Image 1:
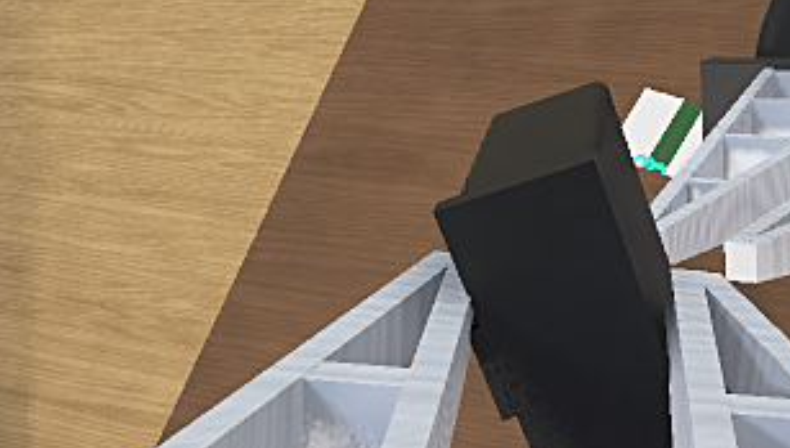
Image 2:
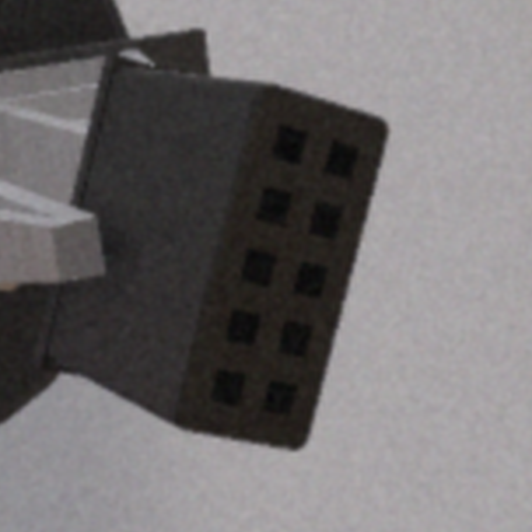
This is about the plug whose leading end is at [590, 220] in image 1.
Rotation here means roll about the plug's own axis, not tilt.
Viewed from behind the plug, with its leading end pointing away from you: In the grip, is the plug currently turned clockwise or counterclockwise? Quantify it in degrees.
24° counterclockwise
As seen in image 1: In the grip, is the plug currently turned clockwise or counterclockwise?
Counterclockwise
